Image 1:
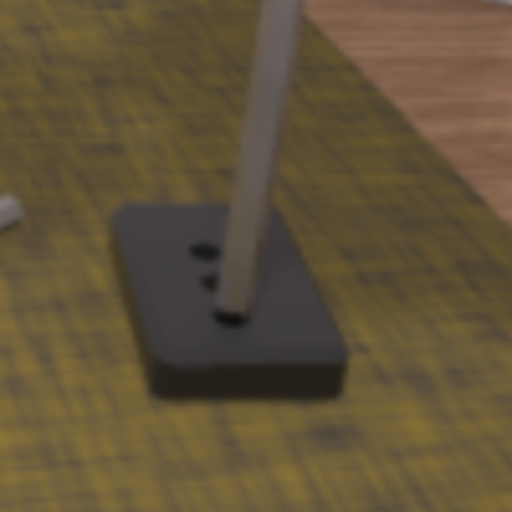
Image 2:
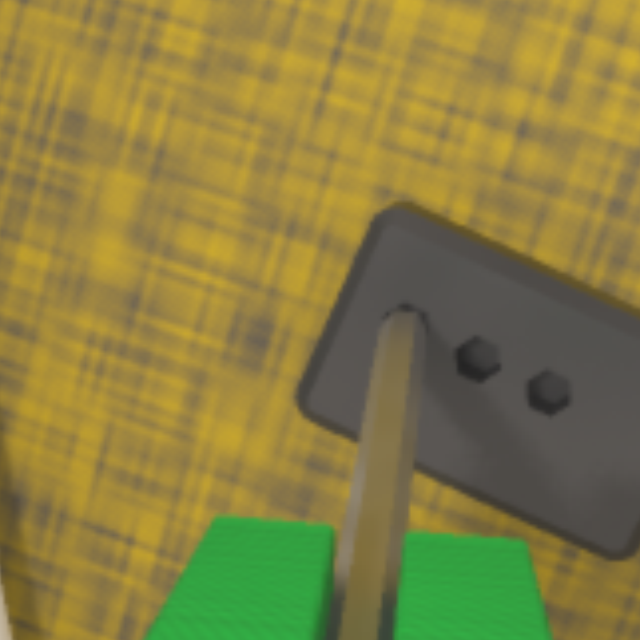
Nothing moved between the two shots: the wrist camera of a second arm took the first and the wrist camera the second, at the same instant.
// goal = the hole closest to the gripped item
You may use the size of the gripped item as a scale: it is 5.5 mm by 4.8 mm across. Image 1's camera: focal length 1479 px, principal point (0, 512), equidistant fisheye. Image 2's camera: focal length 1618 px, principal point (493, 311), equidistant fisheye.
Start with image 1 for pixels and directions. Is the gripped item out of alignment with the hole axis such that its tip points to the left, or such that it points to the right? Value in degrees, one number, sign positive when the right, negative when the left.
-2
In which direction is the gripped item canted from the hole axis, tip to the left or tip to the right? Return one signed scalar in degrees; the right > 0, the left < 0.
-2
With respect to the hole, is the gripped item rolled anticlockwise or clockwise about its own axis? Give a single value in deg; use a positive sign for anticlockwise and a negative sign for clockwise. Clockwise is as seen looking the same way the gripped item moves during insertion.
19
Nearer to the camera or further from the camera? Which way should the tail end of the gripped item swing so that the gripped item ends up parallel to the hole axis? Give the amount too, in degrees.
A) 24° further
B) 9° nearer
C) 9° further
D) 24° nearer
B
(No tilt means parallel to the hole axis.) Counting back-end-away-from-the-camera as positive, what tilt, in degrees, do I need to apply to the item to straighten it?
-9 degrees
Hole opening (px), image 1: (231, 317)
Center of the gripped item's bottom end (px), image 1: (233, 308)
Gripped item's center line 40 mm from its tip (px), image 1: (278, 35)
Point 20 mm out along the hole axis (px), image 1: (248, 193)
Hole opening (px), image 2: (406, 326)
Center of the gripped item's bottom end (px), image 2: (403, 329)
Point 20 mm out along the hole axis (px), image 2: (378, 363)
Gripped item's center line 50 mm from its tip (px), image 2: (377, 512)
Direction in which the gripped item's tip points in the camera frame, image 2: [-0.01, -0.31, 0.95]
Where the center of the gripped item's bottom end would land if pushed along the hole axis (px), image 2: (405, 326)
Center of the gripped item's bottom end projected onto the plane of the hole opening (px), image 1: (232, 317)
